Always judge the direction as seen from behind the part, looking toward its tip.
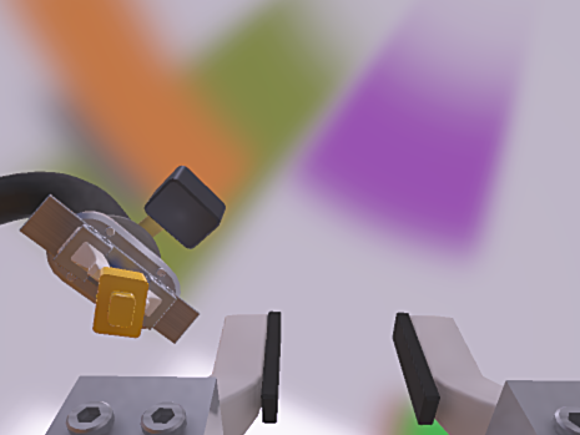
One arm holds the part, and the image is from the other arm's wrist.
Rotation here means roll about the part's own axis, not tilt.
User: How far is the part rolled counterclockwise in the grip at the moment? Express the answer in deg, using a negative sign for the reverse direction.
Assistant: -30

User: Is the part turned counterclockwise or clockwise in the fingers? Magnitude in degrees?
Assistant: Clockwise, 30°
